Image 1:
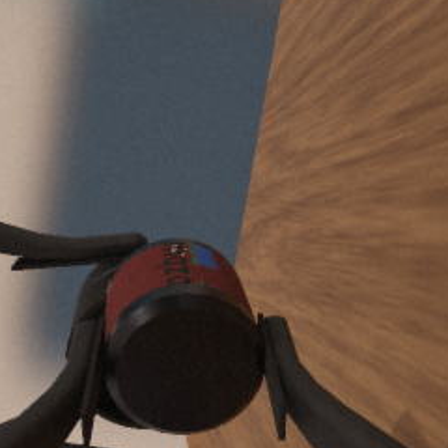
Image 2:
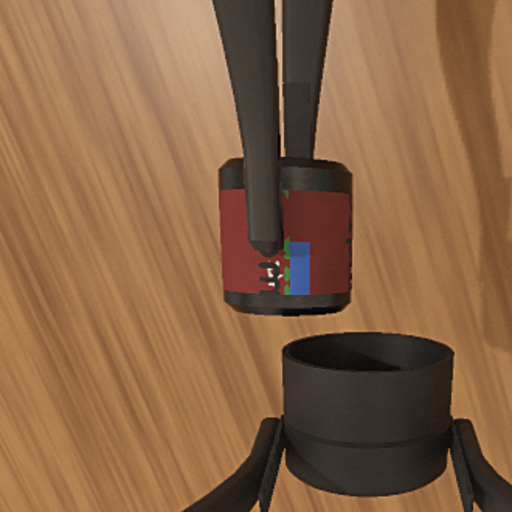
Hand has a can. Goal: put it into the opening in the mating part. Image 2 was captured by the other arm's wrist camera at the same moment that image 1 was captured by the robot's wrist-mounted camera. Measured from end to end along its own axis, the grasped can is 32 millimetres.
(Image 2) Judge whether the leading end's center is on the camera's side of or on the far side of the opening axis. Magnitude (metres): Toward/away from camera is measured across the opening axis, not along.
0.010 m to the far side
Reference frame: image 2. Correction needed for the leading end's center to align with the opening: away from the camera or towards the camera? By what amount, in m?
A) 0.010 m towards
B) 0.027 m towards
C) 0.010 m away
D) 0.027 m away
A
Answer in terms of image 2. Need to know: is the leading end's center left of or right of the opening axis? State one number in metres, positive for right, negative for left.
-0.018
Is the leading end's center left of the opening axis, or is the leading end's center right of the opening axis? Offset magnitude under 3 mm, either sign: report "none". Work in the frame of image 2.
Left
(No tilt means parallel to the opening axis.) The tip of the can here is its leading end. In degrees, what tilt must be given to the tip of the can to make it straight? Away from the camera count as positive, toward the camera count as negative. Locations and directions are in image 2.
+3°
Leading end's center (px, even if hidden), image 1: (174, 299)
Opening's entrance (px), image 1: (147, 361)
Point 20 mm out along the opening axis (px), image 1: (146, 408)
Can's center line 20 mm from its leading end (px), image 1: (181, 342)
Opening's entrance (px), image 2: (368, 349)
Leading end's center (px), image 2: (288, 309)
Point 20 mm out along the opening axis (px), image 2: (369, 258)
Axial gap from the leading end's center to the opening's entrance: 0.007 m
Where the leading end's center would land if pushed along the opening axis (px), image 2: (289, 339)
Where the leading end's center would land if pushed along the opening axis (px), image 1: (174, 285)
